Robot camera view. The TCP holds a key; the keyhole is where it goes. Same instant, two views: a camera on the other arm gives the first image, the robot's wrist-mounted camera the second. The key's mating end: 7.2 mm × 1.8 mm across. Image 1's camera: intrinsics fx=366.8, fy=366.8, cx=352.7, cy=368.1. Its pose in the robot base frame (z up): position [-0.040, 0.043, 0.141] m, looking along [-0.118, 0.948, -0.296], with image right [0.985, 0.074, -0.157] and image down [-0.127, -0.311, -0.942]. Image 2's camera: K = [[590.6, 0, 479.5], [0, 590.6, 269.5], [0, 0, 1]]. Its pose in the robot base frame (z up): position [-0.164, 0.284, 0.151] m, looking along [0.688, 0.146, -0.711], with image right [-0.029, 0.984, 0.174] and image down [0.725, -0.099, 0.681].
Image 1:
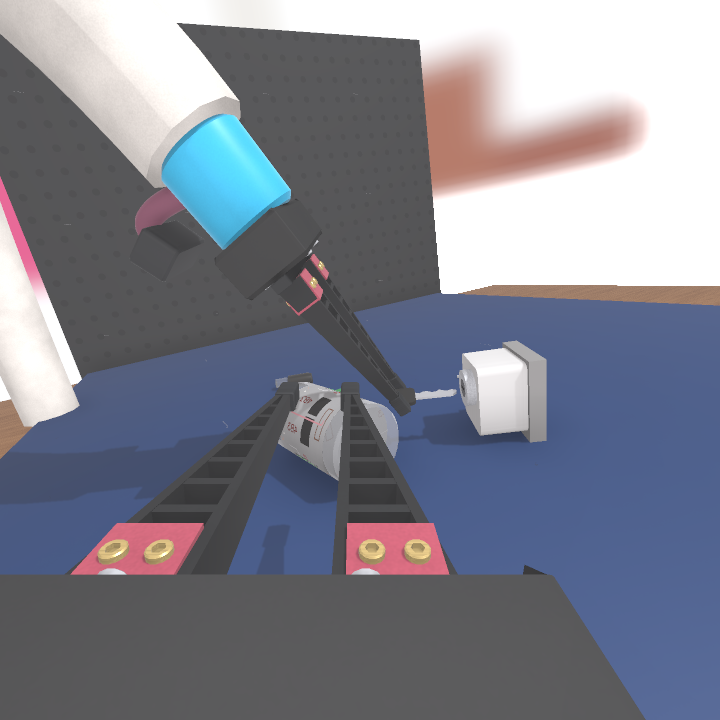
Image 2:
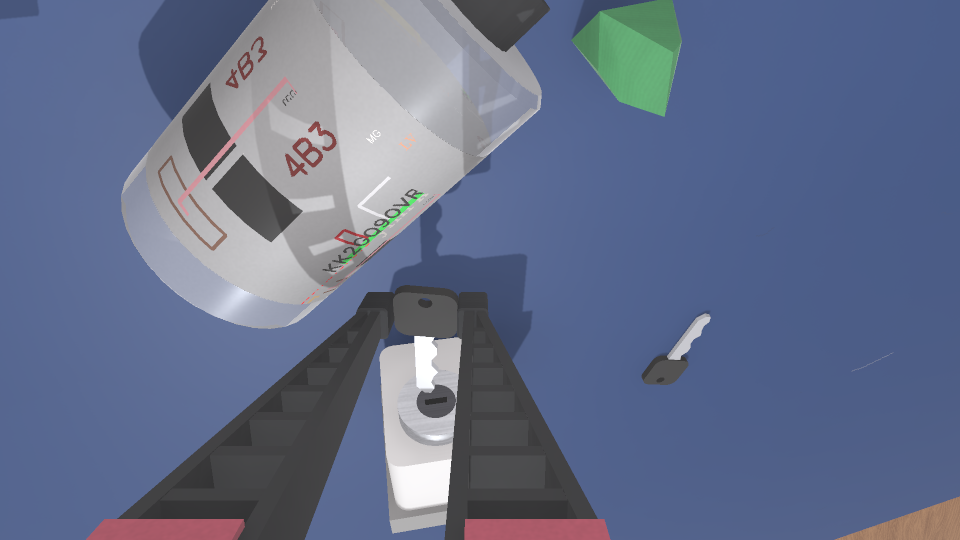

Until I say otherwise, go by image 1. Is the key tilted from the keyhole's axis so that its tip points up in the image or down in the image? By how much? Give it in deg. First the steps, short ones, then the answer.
Tip at [456, 391]
30 mm back along its center line: [414, 396]
If it were straight, that would be at [414, 396]
The difference has a component of 0.7 px up in the image
At about 1.39 px/mm, that's 0.7 / 1.39 = 0.5 mm
Its tail end leans asin(0.5 / 30) = 1° that way, so its tip points down in the image
=> down, 1°

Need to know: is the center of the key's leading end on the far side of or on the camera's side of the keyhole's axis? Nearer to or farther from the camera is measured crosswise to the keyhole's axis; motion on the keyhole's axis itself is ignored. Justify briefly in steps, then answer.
Image 1: tip at [456, 391], keyhole at [463, 388]
Image 2: tip at [428, 390], keyhole at [436, 400]
Let g be the gap along the axis, d the offset away from image 1's camera, and s the offset downward in image 1
s ≈ 1.9 mm
In image 1 it looks 4.9 mm out along the axis: 0.98 g + 0.18 d = 4.9
In image 2 it looks -2.4 mm across the axis (right is positive): 0.9 d - 0.44 s = -2.4
Solving: g = 5.3 mm, d = -1.7 mm
=> camera's side

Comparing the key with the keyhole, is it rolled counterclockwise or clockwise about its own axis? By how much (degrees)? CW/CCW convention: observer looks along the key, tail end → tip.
clockwise, 14°

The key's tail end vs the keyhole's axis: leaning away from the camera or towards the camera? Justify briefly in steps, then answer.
If it were straight, the key would be seen about 81° from end-on
It's seen about 82° from end-on
Its tail end leans 82 - 81 = 1° away from the camera, so its tip points towards the camera
=> away
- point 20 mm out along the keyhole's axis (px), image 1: [434, 391]
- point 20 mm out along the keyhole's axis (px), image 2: [433, 364]
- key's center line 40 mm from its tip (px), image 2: [426, 307]
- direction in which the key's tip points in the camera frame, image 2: [-0.05, 0.72, 0.69]
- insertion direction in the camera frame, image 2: [-0.01, 0.72, 0.69]
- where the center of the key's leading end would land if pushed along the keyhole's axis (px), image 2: [428, 399]
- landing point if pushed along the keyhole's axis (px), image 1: [463, 390]
